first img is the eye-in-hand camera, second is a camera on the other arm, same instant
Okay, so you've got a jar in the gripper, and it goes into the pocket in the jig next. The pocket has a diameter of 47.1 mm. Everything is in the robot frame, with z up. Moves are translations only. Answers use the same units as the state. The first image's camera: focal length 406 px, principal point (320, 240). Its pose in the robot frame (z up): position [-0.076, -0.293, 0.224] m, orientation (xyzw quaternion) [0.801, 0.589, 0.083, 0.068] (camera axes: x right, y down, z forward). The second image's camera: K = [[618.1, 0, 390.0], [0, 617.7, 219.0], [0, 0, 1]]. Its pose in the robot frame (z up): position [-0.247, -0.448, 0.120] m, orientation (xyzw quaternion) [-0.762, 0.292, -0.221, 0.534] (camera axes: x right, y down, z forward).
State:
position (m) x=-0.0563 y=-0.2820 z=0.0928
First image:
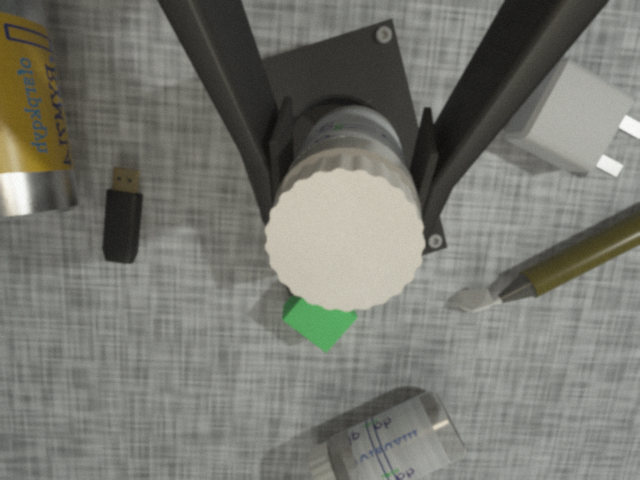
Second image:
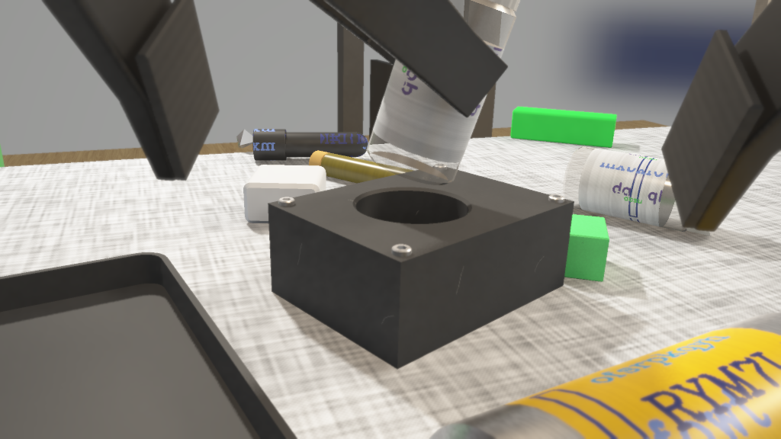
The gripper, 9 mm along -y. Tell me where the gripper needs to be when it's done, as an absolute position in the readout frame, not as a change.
x=-0.0563 y=-0.2910 z=0.0928
